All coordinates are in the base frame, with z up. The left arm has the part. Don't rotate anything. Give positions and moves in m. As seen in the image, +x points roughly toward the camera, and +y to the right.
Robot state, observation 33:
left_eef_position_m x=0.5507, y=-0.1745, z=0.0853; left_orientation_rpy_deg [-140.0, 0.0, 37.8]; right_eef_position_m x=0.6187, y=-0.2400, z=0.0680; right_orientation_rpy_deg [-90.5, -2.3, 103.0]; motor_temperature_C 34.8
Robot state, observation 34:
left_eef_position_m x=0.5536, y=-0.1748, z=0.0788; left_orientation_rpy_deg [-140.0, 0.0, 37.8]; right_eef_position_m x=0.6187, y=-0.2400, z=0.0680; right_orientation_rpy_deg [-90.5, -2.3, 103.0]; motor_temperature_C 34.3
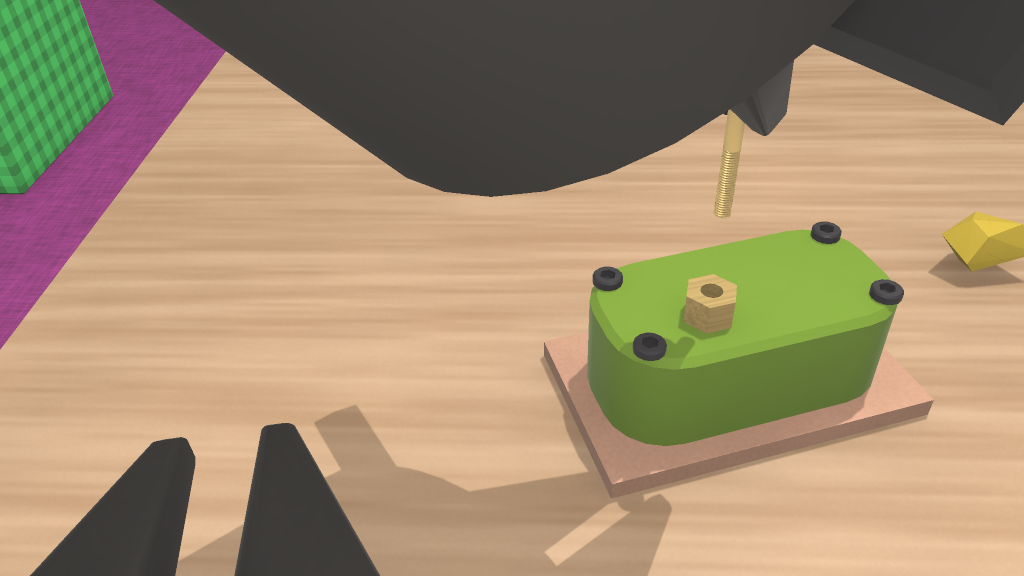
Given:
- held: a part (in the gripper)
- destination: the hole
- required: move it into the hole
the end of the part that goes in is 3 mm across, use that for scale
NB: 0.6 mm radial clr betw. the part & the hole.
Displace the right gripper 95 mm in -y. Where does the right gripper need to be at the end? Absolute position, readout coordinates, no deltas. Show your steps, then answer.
Now at x=0.6187, y=-0.2400, z=0.0680
Move by x=0.0000, y=-0.0950, z=0.0000
x: 0.6187 + 0.0000 = 0.6187
y: -0.2400 - 0.0950 = -0.3350
z: 0.0680 + 0.0000 = 0.0680
Answer: x=0.6187, y=-0.3350, z=0.0680

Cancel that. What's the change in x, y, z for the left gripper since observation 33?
x=0.0029, y=-0.0003, z=-0.0065

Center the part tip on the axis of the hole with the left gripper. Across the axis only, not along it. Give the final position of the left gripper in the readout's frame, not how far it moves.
x=0.5534, y=-0.1746, z=0.0788
